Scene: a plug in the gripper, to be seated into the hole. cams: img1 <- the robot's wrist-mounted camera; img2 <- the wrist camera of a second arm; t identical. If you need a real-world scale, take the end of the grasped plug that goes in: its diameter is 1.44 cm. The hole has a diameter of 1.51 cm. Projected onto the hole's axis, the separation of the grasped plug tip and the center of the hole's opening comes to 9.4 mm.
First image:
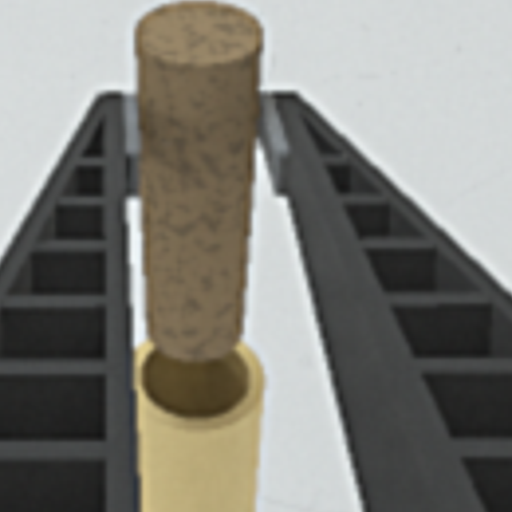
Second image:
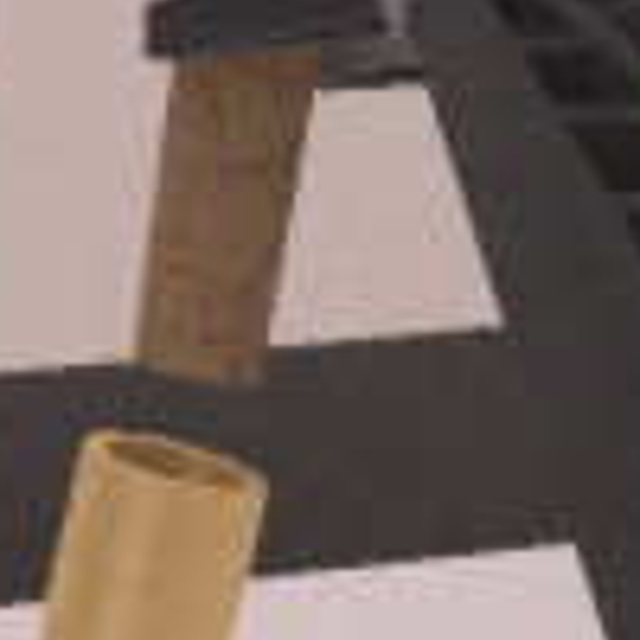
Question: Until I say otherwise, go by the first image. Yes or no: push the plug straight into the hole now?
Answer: No. Swing the plug's rear end 6° closer to the camera, pivoting on its tip. Then slide it straight in.
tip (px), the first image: x=194, y=327
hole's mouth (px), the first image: x=195, y=376
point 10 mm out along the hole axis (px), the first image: x=197, y=324
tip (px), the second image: x=195, y=372
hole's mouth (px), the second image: x=176, y=463
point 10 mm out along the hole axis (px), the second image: x=199, y=366
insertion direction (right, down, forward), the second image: [-0.23, 0.97, -0.01]
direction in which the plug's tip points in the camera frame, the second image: [-0.17, 0.98, -0.09]
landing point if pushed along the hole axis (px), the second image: x=174, y=463
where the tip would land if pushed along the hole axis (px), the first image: x=192, y=376
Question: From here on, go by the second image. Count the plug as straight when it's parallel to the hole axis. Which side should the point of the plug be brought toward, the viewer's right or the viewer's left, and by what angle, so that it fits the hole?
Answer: The viewer's left, 4°
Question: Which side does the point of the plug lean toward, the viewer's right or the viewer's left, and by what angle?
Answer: The viewer's right, 4°
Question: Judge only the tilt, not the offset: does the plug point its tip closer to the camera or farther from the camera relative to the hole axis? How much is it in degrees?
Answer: 4° closer
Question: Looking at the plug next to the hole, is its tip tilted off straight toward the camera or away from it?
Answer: Its tip is tilted off toward the camera.
